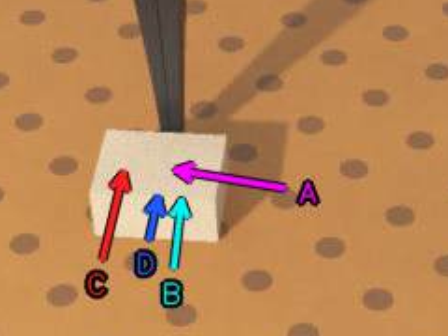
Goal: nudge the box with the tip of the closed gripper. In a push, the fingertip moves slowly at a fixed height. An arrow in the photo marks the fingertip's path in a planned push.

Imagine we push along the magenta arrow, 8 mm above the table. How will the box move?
It slides, and turns counterclockwise by about 25° (seen from above).
